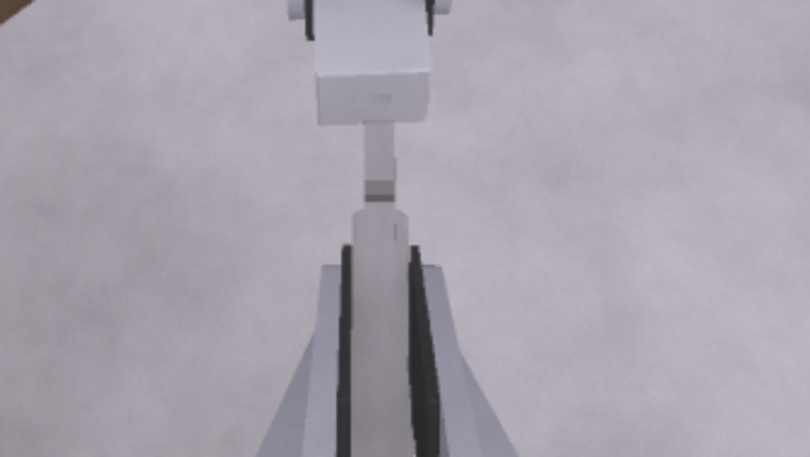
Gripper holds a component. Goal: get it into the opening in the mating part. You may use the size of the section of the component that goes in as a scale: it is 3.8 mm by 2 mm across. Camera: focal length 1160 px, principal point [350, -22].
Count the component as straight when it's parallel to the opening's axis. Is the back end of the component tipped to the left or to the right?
left
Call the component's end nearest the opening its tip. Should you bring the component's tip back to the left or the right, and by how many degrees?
The left, 3°
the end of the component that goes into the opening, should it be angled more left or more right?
left
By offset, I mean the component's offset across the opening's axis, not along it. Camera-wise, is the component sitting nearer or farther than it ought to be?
farther
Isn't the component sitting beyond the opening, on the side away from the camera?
Yes
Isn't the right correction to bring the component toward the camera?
Yes
